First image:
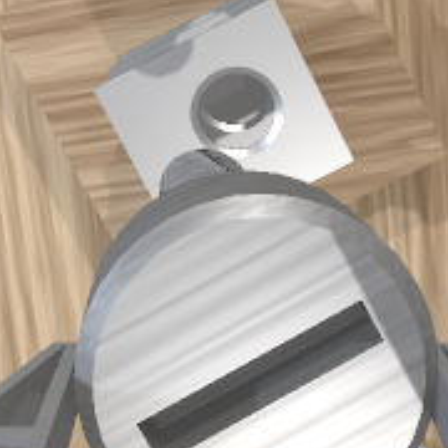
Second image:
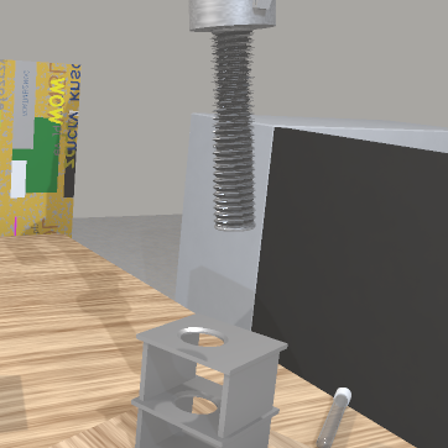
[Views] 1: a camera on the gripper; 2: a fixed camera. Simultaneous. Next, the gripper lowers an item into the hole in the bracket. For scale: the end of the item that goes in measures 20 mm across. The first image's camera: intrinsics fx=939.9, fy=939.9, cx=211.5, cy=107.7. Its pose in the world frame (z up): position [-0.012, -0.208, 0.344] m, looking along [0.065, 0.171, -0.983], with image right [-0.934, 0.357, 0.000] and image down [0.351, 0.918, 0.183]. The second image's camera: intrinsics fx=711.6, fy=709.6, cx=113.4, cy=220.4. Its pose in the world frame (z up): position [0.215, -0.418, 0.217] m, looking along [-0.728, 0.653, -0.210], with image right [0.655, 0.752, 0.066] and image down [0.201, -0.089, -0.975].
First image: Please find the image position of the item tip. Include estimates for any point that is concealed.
(203, 192)
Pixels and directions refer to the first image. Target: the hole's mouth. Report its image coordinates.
(236, 112)
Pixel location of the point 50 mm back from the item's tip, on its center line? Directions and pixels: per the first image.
(220, 246)
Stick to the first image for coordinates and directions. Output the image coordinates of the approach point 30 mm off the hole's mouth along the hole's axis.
(239, 135)
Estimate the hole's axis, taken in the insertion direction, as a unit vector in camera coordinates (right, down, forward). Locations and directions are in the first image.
[0.00, -0.18, 0.98]
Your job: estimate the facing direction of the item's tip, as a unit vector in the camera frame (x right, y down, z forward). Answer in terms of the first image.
[-0.06, -0.09, 0.99]
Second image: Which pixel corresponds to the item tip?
(234, 227)
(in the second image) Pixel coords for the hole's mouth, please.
(202, 336)
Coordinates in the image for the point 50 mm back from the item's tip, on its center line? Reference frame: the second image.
(233, 120)
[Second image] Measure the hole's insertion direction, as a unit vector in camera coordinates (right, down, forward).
[-0.07, 0.98, 0.21]
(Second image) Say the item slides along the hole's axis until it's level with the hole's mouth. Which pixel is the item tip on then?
(222, 342)
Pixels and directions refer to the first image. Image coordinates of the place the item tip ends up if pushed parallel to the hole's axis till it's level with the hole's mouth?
(205, 135)
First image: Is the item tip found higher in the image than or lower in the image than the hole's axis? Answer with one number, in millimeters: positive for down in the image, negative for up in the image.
6.5
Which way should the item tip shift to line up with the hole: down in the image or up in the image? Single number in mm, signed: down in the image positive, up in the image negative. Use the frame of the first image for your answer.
-6.5
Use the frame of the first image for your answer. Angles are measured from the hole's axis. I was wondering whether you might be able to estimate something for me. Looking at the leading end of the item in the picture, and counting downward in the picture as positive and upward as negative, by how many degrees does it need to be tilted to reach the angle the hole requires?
-5.4°
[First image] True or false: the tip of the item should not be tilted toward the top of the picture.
False
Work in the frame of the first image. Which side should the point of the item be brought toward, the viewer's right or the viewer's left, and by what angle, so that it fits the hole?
The viewer's right, 3.5°
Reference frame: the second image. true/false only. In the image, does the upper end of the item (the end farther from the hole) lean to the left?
true
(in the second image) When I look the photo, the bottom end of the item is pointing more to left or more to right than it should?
right
